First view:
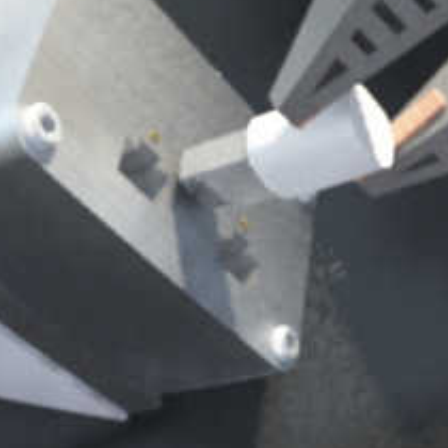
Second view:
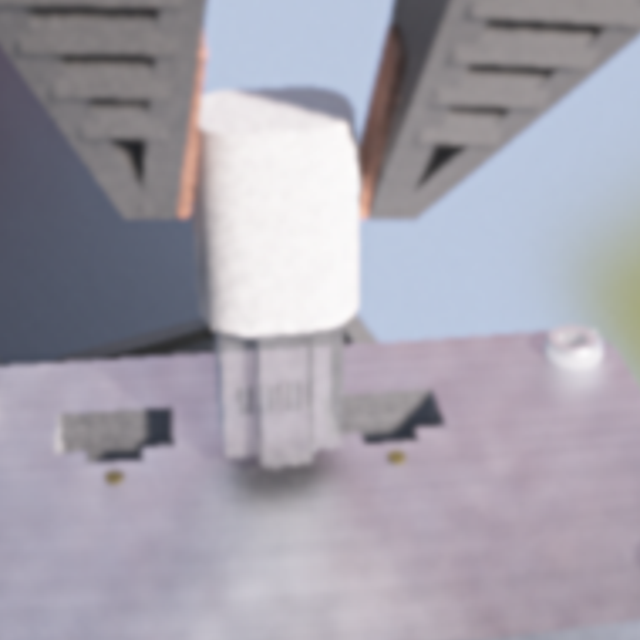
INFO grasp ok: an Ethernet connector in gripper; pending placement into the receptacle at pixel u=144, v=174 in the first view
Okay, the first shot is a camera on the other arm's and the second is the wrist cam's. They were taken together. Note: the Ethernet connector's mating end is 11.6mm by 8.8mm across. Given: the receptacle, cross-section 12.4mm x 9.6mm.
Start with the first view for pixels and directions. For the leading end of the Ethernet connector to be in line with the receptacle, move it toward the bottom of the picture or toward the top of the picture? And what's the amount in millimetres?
Up, 4.4 mm

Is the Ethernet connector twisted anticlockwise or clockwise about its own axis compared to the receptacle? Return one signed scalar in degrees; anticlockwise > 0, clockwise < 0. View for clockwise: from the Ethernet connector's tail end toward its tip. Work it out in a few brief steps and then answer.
Across its tip, its midline runs from (196, 203) to (203, 163)
Matched to the receptacle, that would run from (195, 202) to (203, 164)
So it's rolled about 2° anticlockwise
=> 2

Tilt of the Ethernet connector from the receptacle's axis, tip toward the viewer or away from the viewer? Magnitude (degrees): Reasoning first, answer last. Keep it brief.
If it were straight, the Ethernet connector would be seen about 57° from end-on
It's seen about 57° from end-on
Its tail end leans 57 - 57 = 0°
=> 0 degrees

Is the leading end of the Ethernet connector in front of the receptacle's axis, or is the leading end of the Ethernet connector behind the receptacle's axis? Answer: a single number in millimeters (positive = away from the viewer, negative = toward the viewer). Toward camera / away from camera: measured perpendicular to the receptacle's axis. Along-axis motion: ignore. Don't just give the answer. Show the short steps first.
The first view: tip at (199, 182), receptacle at (144, 174)
The second view: tip at (279, 434), receptacle at (382, 411)
Let g be the gap along the axis, d the offset away from the first view's camera, and s the offset downward in the first view
s ≈ 4.4 mm
In the first view it looks 8.8 mm out along the axis: 0.81 g + 0.58 d - 0.01 s = 8.8
In the second view it looks -2.7 mm out along the axis: 0.83 g - 0.47 d + 0.3 s = -2.7
Solving: g = 2.1 mm, d = 12.3 mm
=> 12.3
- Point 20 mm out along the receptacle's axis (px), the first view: (241, 141)
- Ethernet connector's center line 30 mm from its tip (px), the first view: (346, 134)
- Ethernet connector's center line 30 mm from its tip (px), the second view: (273, 158)
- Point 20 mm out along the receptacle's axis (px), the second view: (386, 242)
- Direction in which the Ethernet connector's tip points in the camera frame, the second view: [0.04, 0.88, 0.47]
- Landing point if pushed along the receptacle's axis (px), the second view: (279, 451)
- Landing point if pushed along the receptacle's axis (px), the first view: (190, 186)
